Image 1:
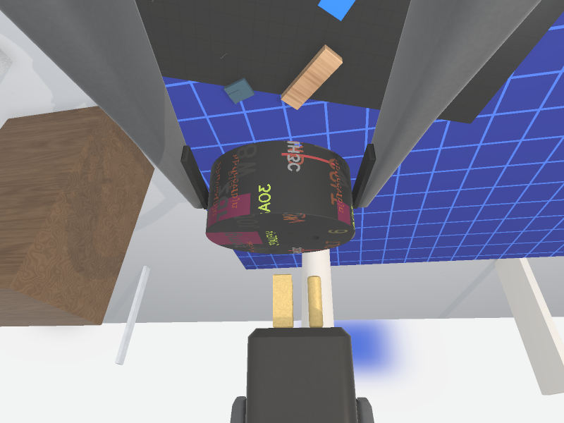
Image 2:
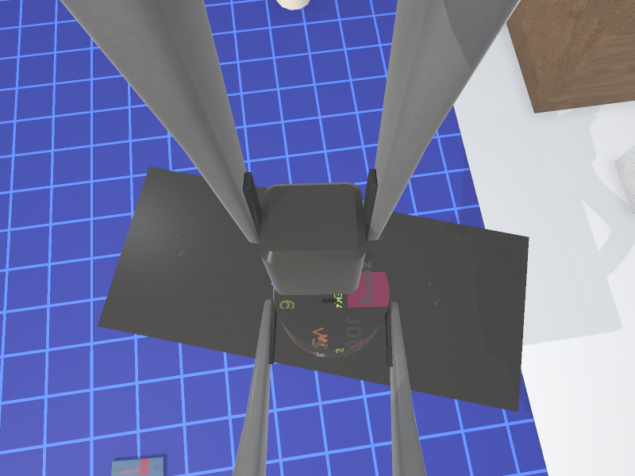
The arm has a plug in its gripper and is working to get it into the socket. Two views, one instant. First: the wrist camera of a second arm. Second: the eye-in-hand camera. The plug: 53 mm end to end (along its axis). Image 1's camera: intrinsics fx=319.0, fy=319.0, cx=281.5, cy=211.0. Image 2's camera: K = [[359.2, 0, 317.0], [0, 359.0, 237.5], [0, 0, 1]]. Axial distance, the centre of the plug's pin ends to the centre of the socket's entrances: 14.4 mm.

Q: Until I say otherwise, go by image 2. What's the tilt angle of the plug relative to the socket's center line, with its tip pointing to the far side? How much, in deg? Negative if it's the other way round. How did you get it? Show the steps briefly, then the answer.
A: If it were straight, the plug would be seen about 21° from end-on
It's seen about 21° from end-on
Its back end leans 21 - 21 = 0°
So: 0

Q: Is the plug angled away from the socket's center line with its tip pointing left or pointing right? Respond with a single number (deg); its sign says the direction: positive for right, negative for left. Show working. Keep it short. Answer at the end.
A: Tip at [317, 277]
50 mm back along its center line: [312, 220]
If it were straight, that would be at [313, 220]
The difference has a component of 1.1 px left
At about 3.21 px/mm, that's 1.1 / 3.21 = 0.3 mm
Its back end leans asin(0.3 / 50) = 0° that way
So: 0

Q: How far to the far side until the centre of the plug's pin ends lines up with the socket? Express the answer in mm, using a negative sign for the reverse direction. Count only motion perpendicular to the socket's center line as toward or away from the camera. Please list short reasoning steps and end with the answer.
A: Image 2: tip at [317, 277], socket at [318, 287]
Image 1: tip at [297, 276], socket at [296, 238]
Let g be the gap along the axis, d the offset away from image 2's camera, and s the offset to the right in image 2
s ≈ 0.0 mm
In image 2 it looks 4.3 mm out along the axis: 0.33 g + 0.95 d = 4.3
In image 1 it looks 13.8 mm out along the axis: 0.96 g + 0.26 d + 0.02 s = 13.8
Solving: g = 14.5 mm, d = -0.5 mm
So: 0.5
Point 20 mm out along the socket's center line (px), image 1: [297, 292]
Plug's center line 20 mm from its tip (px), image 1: [299, 336]
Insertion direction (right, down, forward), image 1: [0.00, -0.94, 0.34]
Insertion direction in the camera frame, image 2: [0.02, 0.45, 0.89]
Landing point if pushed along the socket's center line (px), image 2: [318, 288]
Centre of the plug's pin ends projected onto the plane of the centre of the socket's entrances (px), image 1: [296, 238]
